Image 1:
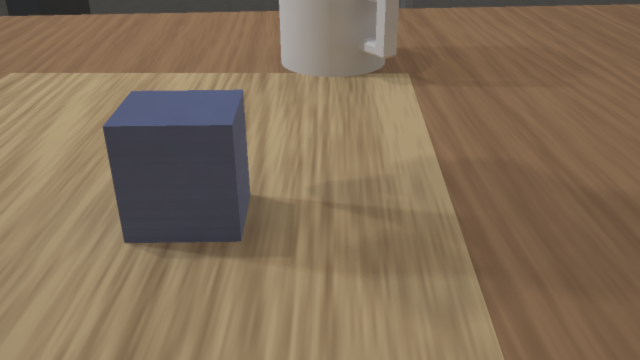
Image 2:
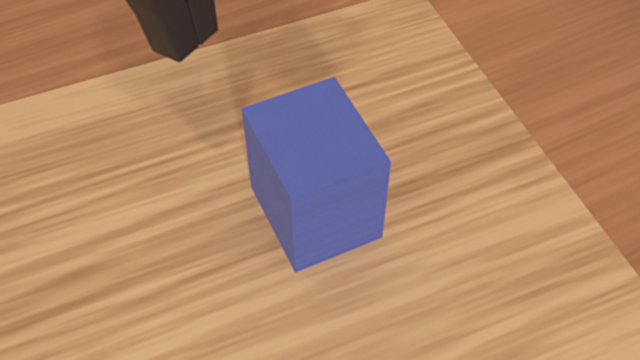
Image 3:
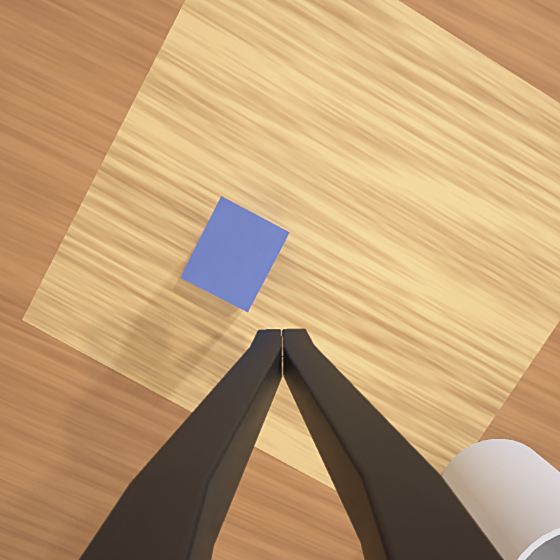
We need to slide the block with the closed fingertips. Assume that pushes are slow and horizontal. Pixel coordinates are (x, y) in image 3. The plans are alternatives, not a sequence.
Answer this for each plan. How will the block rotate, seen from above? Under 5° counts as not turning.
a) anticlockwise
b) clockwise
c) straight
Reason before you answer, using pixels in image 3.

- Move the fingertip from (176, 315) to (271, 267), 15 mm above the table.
Center of mass: (240, 253)
Looking along the push, its line passes 17 mm right of the center of mass.
Pushing on the right turns it counterclockwise.
Answer: a

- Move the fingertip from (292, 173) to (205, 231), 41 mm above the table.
Center of mass: (240, 253)
Looking along the push, its line passes 20 mm right of the center of mass.
Pushing on the right turns it counterclockwise.
Answer: a

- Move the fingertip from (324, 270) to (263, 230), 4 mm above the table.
Center of mass: (240, 253)
Looking along the push, its line passes 20 mm right of the center of mass.
Pushing on the right turns it counterclockwise.
Answer: a

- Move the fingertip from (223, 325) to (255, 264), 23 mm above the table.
Center of mass: (240, 253)
Looking along the push, its line passes 11 mm right of the center of mass.
Pushing on the right turns it counterclockwise.
Answer: a
